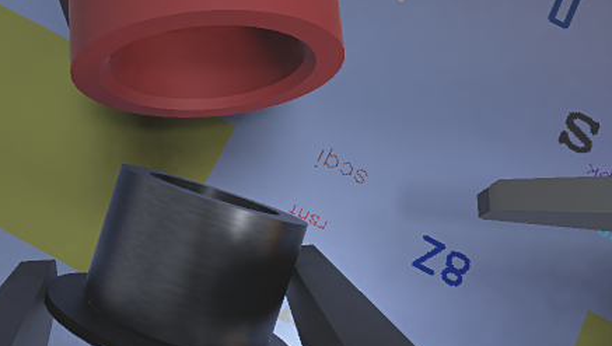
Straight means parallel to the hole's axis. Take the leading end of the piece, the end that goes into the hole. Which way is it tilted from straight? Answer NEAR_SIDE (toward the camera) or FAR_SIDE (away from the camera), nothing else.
NEAR_SIDE

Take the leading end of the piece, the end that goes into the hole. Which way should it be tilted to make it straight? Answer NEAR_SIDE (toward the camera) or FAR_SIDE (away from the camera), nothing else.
FAR_SIDE

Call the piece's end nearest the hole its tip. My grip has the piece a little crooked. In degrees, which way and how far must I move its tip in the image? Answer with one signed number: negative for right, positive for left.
21.5°

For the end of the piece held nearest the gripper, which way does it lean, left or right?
left
